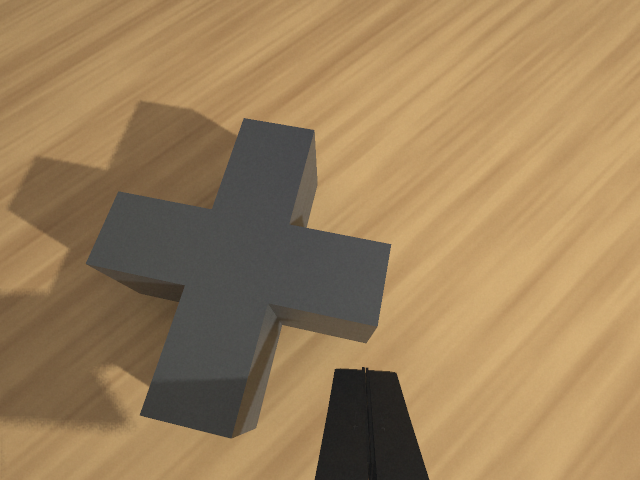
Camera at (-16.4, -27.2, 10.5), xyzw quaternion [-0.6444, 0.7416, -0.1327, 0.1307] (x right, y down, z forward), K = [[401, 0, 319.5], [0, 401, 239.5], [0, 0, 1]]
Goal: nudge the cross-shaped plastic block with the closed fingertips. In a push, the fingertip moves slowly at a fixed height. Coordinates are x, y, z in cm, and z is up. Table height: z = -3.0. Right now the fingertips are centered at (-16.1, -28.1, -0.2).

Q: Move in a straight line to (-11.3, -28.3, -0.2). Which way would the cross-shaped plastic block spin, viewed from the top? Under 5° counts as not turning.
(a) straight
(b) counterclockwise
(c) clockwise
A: b

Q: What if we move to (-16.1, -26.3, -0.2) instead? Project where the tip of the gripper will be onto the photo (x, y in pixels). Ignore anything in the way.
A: (294, 390)

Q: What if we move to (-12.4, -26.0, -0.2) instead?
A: (267, 252)

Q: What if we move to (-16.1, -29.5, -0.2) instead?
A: (418, 372)

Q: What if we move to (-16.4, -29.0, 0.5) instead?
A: (405, 387)
